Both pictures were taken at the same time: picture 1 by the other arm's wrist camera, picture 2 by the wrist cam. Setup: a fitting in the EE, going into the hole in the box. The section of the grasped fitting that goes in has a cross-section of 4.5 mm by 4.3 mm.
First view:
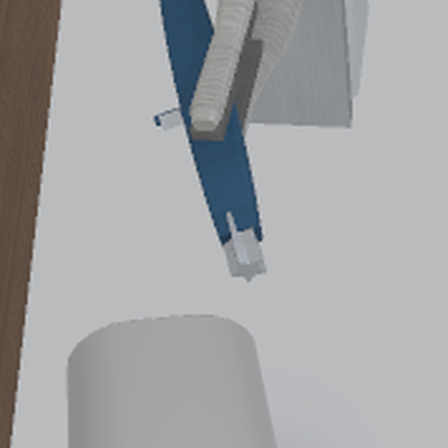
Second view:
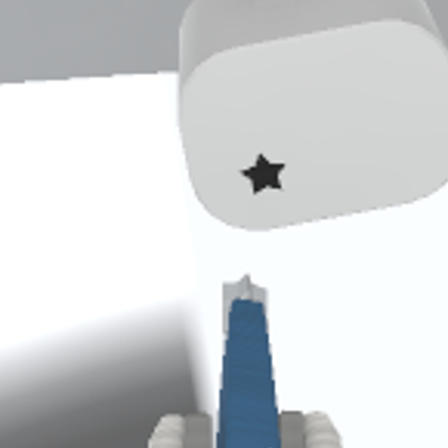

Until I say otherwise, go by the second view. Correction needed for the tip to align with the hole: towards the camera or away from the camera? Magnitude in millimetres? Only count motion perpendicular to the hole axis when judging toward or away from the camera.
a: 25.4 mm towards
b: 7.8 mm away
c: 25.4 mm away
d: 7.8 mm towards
d

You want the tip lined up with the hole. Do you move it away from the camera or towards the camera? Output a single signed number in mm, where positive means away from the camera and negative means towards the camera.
-7.8

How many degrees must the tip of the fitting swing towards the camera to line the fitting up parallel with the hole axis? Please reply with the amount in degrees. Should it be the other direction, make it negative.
1

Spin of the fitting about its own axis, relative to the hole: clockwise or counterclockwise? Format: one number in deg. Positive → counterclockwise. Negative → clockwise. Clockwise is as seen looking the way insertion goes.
-20

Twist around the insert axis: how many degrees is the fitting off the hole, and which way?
20°, clockwise
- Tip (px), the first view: (249, 270)
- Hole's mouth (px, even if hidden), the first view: (196, 356)
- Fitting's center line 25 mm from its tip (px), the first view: (214, 131)
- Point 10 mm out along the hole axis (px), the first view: (186, 287)
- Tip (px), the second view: (243, 291)
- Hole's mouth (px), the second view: (264, 174)
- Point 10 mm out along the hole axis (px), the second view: (269, 229)
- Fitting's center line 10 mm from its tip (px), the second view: (244, 357)
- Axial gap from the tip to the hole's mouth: 8.4 mm
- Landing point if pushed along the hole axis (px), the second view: (240, 242)
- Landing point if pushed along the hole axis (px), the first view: (262, 328)

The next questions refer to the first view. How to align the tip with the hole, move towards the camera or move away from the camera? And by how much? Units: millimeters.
2.8 mm away
